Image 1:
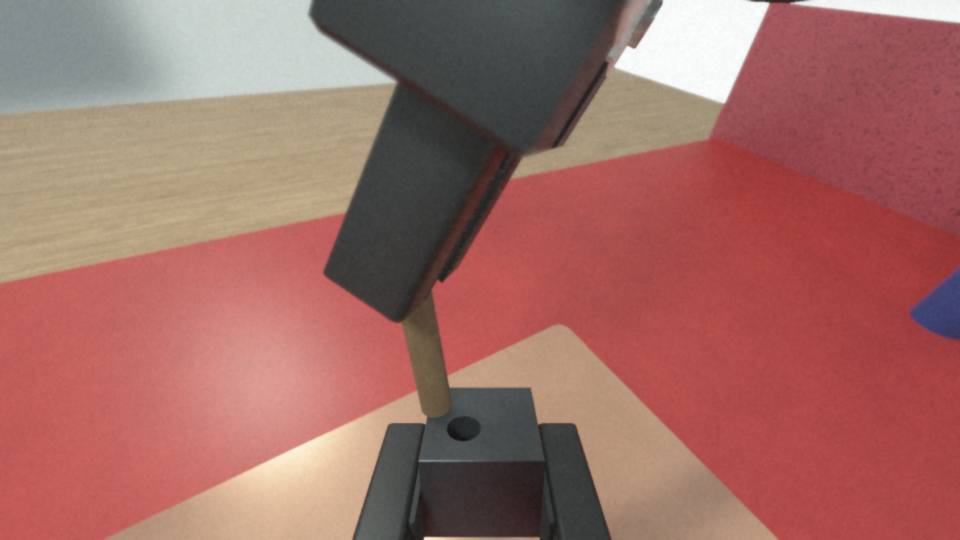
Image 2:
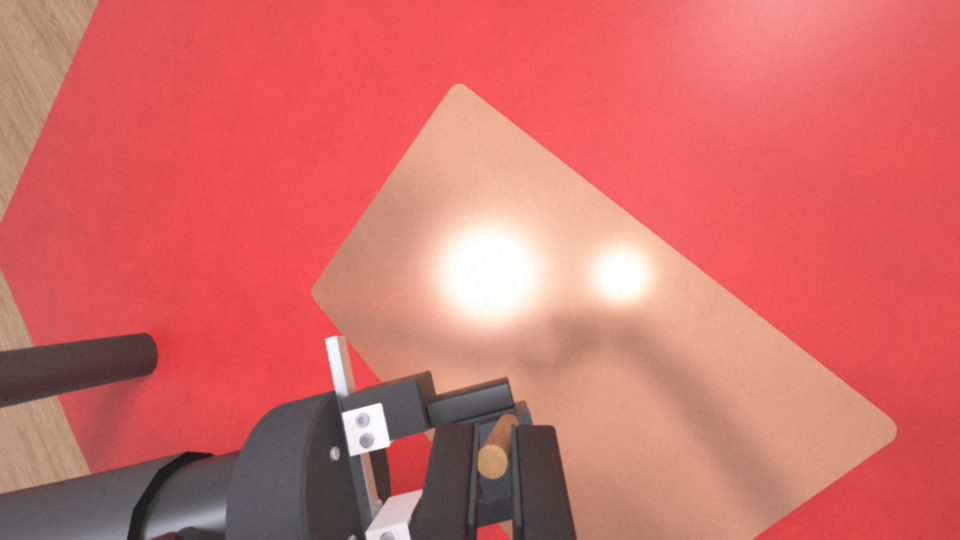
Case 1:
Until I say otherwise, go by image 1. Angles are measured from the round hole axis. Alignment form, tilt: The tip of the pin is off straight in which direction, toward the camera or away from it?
The tip is off straight by 5° away from the camera.

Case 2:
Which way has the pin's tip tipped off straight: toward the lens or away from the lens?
Away from the lens, by 5°.

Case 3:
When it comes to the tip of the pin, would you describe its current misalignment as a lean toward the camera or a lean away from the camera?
Away

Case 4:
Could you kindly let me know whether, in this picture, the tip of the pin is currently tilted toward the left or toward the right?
The tip is tilted toward the right.

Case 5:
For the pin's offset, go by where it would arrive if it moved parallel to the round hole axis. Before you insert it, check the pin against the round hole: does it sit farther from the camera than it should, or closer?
Farther

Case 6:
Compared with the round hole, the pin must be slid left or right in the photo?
Right

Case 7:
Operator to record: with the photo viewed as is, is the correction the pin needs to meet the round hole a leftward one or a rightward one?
Rightward

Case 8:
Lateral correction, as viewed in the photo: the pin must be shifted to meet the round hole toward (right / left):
Right
